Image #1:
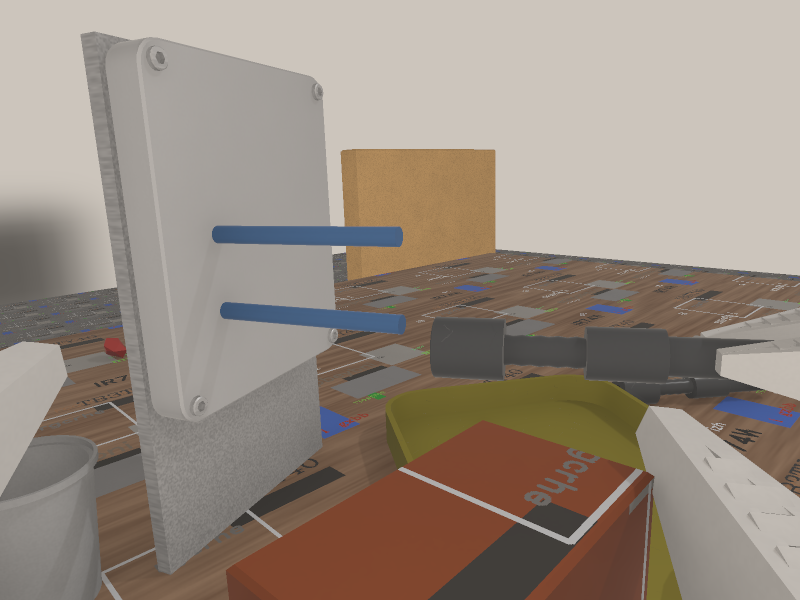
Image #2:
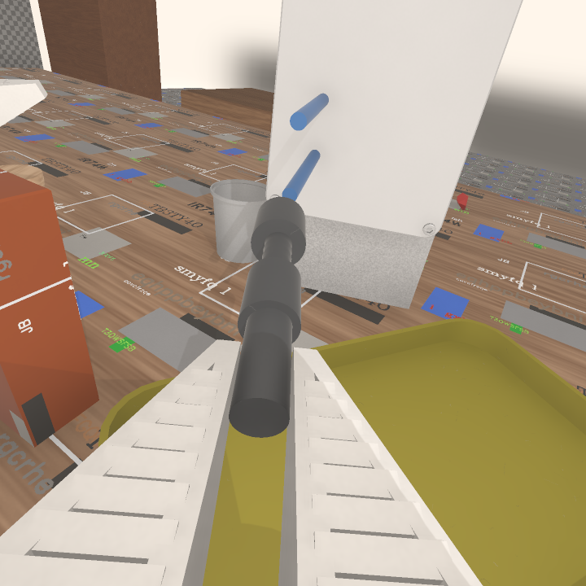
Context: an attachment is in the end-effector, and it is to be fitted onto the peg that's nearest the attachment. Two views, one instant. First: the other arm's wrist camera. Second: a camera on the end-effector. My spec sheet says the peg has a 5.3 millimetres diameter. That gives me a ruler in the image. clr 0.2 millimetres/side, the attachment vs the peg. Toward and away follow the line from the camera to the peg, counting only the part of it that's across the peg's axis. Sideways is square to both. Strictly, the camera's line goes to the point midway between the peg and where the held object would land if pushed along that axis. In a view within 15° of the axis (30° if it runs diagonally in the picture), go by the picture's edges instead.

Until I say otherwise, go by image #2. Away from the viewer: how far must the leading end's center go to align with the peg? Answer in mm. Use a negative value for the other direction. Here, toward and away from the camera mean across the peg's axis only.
-4.9
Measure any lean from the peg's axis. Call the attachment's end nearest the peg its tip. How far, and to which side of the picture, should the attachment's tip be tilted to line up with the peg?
9° to the right
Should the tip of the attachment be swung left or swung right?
It should be swung right.
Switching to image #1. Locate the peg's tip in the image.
(402, 324)
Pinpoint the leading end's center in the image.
(435, 346)
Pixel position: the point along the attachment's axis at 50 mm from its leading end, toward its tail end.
(639, 355)
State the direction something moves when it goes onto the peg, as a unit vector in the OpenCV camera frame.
[-0.91, -0.06, 0.40]
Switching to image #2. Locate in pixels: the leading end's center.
(281, 219)
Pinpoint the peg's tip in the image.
(289, 195)
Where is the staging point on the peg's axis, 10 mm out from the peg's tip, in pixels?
(283, 205)
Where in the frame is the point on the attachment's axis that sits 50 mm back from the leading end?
(271, 310)
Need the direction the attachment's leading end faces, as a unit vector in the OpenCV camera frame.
[0.02, -0.55, 0.83]
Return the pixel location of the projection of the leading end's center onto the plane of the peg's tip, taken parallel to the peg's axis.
(286, 210)
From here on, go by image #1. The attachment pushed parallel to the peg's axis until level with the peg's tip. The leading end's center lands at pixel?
(402, 343)
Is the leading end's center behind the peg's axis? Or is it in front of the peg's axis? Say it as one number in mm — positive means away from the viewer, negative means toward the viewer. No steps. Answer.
1.3
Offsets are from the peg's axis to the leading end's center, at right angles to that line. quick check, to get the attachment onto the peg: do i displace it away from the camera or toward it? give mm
toward the camera, 1.3 mm
